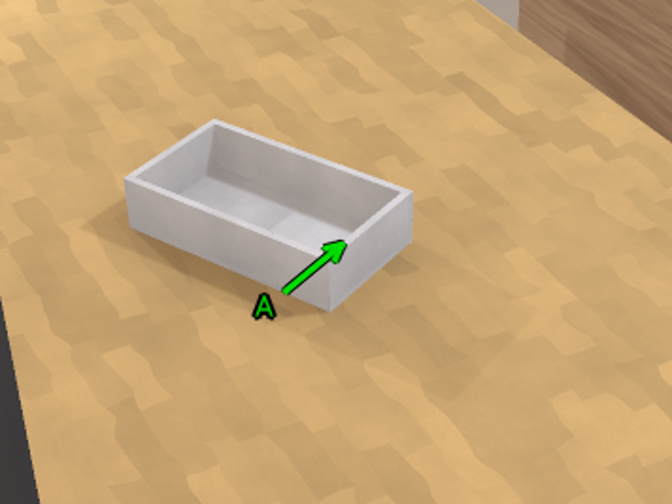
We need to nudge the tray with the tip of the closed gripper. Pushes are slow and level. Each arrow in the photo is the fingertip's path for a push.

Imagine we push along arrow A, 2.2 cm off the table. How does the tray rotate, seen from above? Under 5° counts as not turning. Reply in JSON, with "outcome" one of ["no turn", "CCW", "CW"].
{"outcome": "CCW"}
